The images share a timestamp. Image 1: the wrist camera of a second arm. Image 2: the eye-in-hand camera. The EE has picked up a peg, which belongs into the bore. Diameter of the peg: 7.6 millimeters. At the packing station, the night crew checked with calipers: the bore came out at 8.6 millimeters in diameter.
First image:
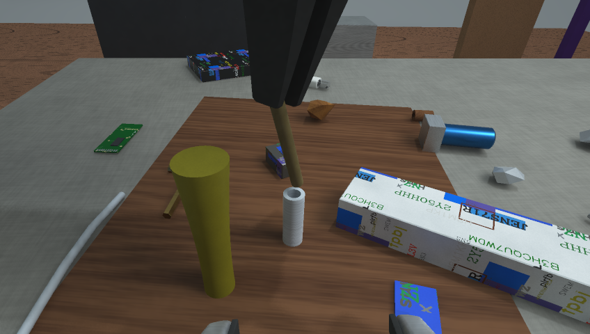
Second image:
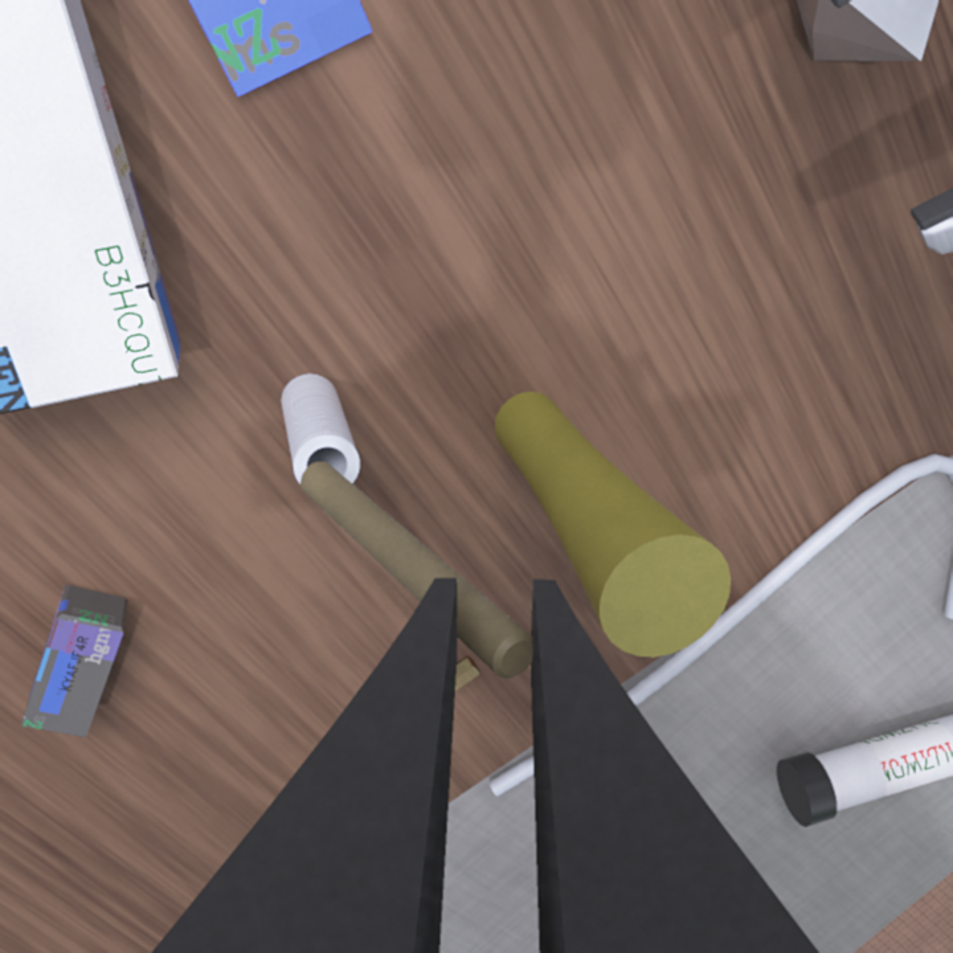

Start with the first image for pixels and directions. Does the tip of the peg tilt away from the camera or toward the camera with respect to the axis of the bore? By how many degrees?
15° away
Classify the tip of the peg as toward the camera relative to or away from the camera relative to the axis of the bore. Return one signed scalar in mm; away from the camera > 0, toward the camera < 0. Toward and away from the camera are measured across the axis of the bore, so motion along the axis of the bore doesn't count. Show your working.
The first image: tip at (297, 183), bore at (294, 193)
The second image: tip at (316, 477), bore at (327, 465)
Let g be the gap along the axis, d the offset away from the first image's camera, and s the offset to the right in the first image
s ≈ 2.0 mm
In the first image it looks 6.3 mm out along the axis: 0.78 g + 0.63 d = 6.3
In the second image it looks -2.7 mm across the axis (right is positive): -0.9 d - 0.43 s = -2.7
Solving: g = 6.4 mm, d = 2.0 mm
So: 2.0
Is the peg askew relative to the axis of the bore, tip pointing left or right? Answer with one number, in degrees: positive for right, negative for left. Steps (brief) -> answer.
Tip at (297, 183)
50 mm back along its center line: (282, 122)
If it were straight, that would be at (300, 108)
The difference has a component of 17.6 px left
At about 1.92 px/mm, that's 17.6 / 1.92 = 9.2 mm
Its tail end leans asin(9.2 / 50) = 11° that way, so its tip points right
So: 11
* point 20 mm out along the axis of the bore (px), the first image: (294, 167)
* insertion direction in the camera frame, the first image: [-0.03, 0.83, 0.56]
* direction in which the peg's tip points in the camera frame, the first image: [0.16, 0.65, 0.74]
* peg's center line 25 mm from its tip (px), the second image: (371, 526)
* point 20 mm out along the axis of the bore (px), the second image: (337, 507)
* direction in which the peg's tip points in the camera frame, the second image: [-0.53, -0.36, 0.77]
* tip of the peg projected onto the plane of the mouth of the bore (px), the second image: (313, 465)
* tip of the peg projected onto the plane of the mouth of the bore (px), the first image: (297, 191)
